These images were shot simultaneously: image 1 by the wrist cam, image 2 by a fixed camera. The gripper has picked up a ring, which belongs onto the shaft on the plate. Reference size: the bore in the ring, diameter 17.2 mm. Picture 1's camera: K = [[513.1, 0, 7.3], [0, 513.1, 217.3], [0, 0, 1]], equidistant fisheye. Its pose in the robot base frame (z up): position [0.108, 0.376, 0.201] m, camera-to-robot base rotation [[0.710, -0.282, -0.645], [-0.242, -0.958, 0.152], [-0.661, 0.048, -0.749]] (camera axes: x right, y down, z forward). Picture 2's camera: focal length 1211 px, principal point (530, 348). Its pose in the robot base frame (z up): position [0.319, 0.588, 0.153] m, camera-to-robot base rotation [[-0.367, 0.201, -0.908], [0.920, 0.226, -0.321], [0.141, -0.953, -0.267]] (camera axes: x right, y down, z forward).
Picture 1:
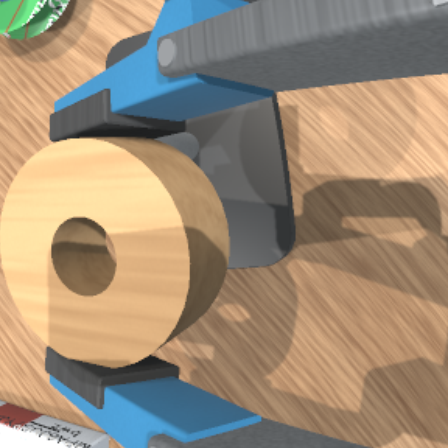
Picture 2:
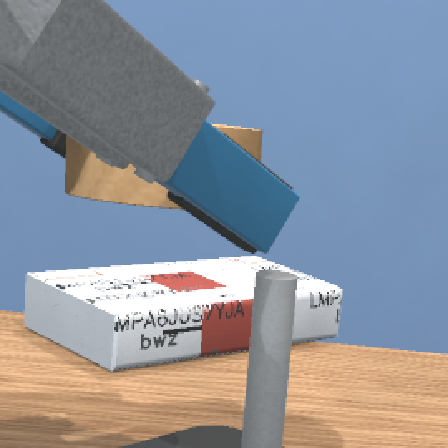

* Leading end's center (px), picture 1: (134, 239)
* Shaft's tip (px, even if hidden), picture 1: (103, 131)
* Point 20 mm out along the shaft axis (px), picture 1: (63, 124)
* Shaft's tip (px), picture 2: (276, 275)
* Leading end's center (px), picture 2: (162, 200)
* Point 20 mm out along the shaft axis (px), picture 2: (283, 202)
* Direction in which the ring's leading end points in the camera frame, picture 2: [-0.11, 0.98, 0.17]
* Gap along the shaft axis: 15.0 mm
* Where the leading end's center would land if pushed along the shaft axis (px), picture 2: (159, 254)
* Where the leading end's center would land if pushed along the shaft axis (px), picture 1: (159, 234)
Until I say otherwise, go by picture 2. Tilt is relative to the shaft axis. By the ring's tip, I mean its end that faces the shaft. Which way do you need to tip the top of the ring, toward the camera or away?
toward
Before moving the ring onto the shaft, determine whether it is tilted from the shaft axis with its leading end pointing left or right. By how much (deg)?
0 deg
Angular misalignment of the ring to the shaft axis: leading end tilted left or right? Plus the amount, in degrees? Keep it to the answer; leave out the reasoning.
0 deg
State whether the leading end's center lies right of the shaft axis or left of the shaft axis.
Left
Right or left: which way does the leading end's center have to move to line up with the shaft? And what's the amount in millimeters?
Right, 31.1 mm
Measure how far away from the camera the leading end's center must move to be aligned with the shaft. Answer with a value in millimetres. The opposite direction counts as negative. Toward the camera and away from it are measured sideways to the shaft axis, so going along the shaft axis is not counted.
-12.4
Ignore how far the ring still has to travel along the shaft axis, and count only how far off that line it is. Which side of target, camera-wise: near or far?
Far.
